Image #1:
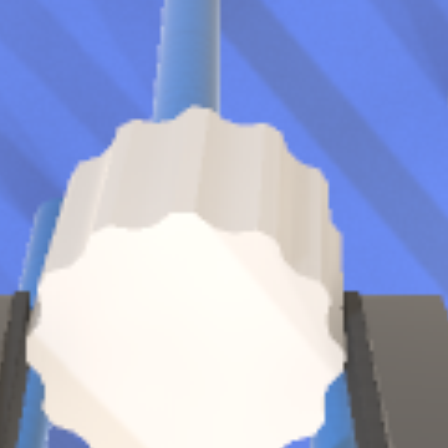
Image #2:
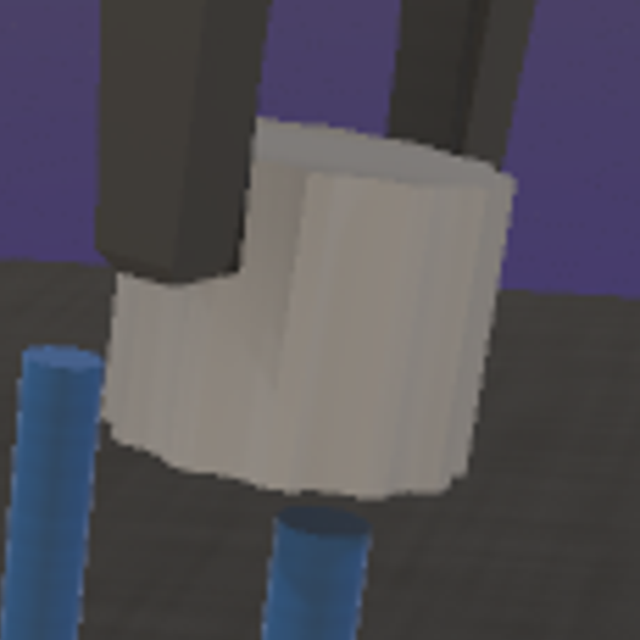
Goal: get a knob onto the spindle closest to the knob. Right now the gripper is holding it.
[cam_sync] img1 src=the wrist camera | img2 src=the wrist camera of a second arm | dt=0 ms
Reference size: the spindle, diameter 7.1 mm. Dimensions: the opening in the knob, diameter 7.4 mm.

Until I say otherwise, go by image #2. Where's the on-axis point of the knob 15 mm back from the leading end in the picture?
(314,240)
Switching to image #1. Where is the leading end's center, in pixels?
(198,237)
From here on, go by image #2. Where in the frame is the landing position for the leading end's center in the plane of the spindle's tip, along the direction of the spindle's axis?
(275,514)
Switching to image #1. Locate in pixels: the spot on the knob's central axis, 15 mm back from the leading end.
(188,317)
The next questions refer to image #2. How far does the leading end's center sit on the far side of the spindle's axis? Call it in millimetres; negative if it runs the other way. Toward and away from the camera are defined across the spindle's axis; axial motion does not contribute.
0.2
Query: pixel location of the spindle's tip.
(324,521)
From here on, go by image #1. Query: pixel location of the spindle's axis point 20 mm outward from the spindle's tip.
(176,281)
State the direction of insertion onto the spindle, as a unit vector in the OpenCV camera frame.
[0.02, -0.39, 0.92]
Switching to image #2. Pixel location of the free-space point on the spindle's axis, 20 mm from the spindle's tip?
(359,255)
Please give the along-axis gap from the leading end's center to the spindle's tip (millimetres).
5.5 mm
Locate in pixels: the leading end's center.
(284,443)
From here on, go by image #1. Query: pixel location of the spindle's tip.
(182,182)
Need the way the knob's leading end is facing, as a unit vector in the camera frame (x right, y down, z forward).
[0.07, -0.39, 0.92]
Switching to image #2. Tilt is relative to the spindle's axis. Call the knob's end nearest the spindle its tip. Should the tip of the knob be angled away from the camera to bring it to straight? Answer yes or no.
yes
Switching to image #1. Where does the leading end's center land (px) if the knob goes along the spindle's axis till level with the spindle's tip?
(199,212)
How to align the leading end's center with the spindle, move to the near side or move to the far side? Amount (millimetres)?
near side, 3.2 mm
